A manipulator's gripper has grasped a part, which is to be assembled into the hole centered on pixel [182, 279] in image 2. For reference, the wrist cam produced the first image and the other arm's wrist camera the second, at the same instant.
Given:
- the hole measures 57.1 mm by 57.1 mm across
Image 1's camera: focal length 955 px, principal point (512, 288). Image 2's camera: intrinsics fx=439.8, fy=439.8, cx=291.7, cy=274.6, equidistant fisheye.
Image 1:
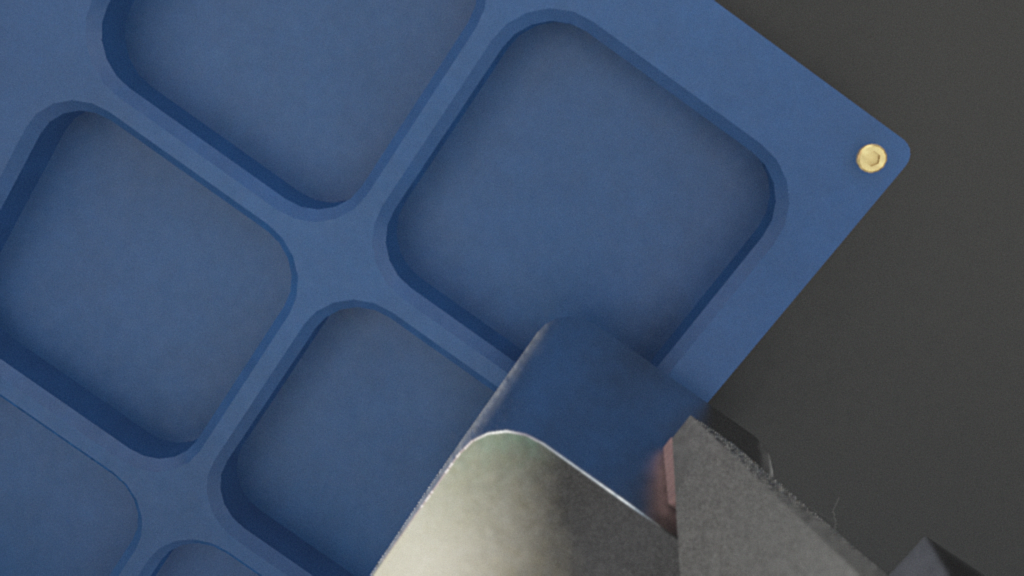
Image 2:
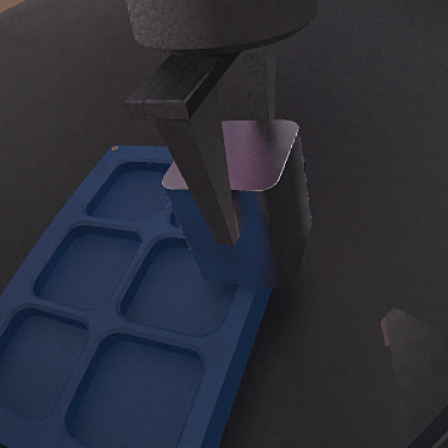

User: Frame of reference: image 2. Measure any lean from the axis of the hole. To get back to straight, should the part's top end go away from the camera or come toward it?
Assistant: Toward
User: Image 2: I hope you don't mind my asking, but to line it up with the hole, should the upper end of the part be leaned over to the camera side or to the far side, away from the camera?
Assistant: Camera side
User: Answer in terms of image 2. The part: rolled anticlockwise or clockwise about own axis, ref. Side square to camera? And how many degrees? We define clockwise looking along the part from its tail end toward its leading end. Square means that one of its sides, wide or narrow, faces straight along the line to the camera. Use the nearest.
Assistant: Clockwise, 27 degrees
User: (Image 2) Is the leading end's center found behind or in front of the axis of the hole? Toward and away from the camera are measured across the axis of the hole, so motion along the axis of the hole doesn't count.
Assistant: Behind
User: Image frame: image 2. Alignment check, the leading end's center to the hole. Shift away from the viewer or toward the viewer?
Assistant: Toward
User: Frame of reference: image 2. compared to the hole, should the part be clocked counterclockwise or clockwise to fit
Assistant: clockwise
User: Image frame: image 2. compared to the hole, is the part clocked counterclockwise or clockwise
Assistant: counterclockwise
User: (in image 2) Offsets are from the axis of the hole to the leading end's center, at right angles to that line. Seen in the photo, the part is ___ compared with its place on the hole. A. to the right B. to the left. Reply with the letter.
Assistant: A
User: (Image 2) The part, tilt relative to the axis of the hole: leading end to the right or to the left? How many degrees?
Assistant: Right, 3 degrees
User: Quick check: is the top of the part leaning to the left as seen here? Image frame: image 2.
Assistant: Yes.
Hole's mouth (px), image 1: (384, 482)
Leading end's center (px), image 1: (595, 481)
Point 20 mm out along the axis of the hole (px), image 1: (355, 531)
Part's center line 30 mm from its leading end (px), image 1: (575, 557)
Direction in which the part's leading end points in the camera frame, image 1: [0.19, -0.21, 0.96]
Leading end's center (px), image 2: (257, 246)
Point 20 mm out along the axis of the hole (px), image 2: (171, 253)
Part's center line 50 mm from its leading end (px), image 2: (236, 170)
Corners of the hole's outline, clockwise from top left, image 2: (157, 232), (251, 245), (214, 337), (111, 314)
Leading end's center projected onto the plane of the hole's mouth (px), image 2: (257, 248)
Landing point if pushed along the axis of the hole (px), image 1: (596, 477)
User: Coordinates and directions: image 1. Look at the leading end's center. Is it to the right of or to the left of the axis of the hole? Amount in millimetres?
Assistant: Right, 39 mm
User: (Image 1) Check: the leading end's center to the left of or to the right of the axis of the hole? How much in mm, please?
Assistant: Right, 39 mm
